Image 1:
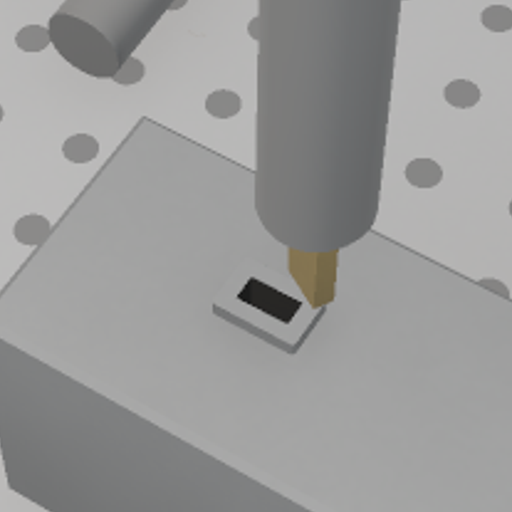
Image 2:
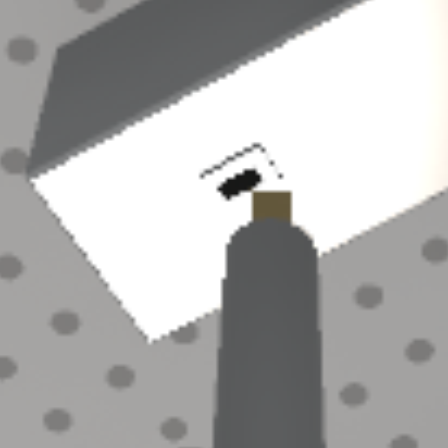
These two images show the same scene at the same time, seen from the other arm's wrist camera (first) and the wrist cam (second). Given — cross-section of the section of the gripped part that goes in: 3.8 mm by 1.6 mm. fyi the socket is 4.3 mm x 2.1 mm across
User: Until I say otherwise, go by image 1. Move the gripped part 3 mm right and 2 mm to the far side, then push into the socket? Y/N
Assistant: No. That move goes the wrong way. Twist the gripped part 31.2° counterclockwise, as seen from its tail end. Move the gripped part 3 mm left and 2 mm to the far side. Then push it straight in.
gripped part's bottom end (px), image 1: [310, 286]
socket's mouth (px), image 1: [269, 300]
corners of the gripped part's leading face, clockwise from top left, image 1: [287, 270], [307, 261], [334, 302], [313, 310]
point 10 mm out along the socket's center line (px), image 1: [272, 219]
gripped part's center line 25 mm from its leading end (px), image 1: [326, 39]
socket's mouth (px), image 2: [240, 183]
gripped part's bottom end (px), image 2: [271, 196]
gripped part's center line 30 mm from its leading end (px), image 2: [269, 427]
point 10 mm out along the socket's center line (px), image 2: [240, 247]
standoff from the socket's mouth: 5 mm
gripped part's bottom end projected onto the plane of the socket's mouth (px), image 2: [270, 168]
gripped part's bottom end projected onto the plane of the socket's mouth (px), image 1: [308, 322]
